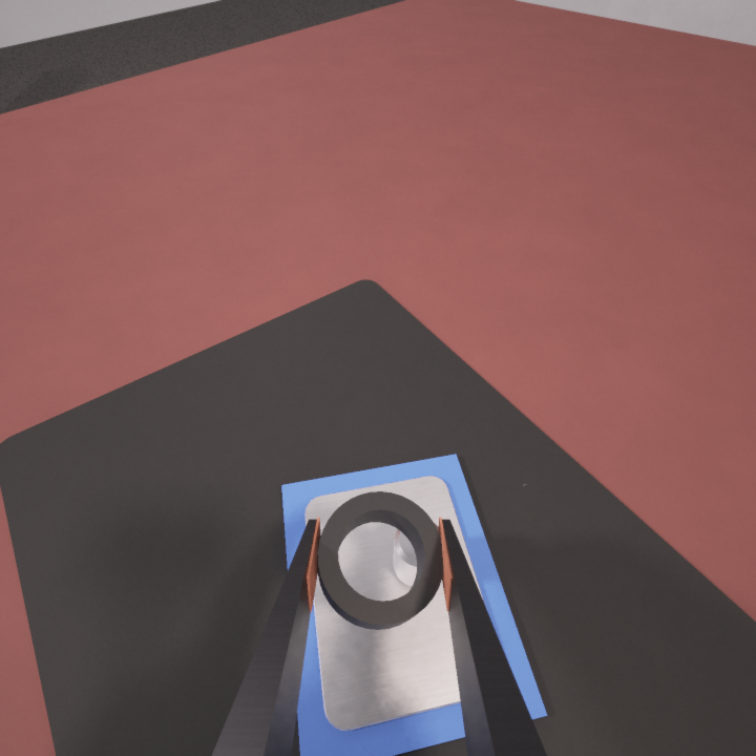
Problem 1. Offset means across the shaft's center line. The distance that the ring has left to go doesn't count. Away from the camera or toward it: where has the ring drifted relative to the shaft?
Toward it
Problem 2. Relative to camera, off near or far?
Near
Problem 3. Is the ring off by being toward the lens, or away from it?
Toward the lens, 19 mm.
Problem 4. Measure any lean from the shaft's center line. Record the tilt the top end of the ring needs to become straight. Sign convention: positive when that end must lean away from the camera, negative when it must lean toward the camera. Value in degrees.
4°
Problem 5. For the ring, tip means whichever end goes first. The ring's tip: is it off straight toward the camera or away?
Away, by 4°.
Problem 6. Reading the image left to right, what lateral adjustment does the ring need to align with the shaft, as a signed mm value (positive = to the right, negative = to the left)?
+16 mm
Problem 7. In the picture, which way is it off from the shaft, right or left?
left
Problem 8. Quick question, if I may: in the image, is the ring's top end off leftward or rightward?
It is off 8° rightward.
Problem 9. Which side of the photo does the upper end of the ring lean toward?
The right.
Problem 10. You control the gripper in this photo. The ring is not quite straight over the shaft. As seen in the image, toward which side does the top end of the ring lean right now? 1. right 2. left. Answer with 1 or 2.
1
